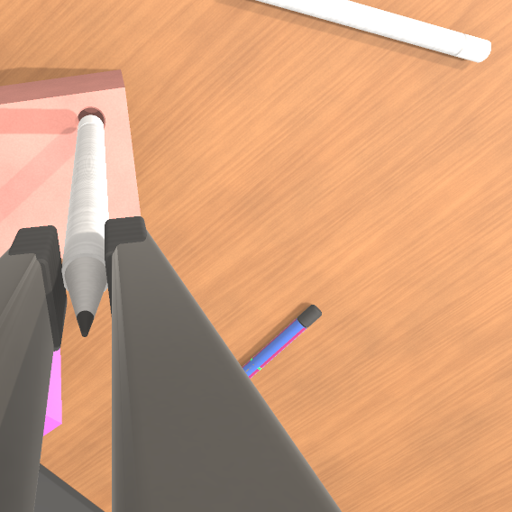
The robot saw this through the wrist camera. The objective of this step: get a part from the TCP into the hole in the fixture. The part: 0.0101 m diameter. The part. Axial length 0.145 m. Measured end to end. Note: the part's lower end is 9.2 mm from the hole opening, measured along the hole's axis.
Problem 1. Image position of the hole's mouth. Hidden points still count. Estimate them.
(90, 121)
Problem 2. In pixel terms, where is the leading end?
(90, 127)
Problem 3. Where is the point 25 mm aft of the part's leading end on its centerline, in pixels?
(90, 144)
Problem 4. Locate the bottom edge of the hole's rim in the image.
(90, 135)
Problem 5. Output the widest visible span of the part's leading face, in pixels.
21
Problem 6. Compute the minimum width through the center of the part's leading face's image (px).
20
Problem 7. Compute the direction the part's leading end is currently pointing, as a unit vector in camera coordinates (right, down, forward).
[-0.04, -0.43, 0.90]
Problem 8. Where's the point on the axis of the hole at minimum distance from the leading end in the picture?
(90, 127)
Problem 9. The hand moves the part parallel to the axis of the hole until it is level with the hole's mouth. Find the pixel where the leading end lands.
(91, 121)
